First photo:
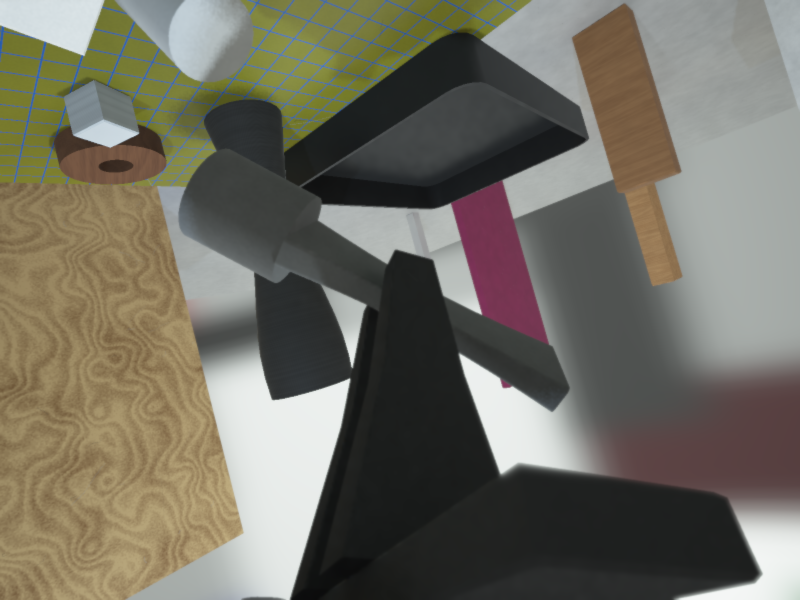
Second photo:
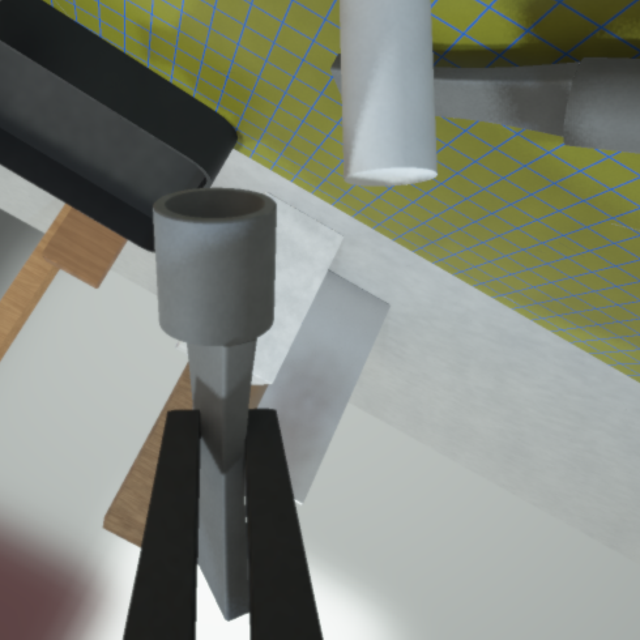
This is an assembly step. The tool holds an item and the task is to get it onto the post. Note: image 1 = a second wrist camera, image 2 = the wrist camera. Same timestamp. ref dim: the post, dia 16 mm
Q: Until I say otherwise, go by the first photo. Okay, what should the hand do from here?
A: Tilt the item's back end 19° left and 17° toward the camera, pivoting on its leading end. Move the item 21.2 mm right and 22.4 mm toward the camera. Then guide it straight on.
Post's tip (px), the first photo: [213, 39]
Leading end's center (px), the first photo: [209, 193]
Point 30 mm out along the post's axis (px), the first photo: [317, 140]
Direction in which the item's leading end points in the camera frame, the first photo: [-0.88, -0.47, -0.03]
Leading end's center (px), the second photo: [215, 202]
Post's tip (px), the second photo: [389, 177]
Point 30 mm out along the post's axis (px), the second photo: [395, 349]
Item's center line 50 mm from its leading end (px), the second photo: [218, 442]
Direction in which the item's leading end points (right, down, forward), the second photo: [0.00, -0.94, -0.35]
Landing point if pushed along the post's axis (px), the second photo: [215, 176]
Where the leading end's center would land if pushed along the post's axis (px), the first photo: [198, 180]
